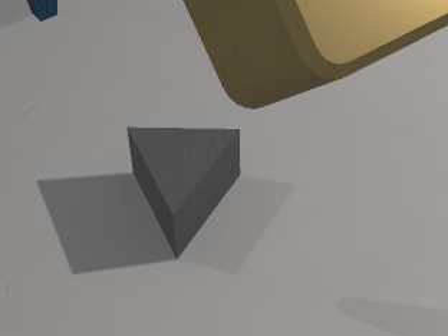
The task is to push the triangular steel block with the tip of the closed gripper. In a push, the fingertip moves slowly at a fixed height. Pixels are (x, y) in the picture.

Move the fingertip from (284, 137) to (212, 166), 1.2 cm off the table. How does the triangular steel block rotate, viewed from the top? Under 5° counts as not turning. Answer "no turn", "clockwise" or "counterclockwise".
no turn
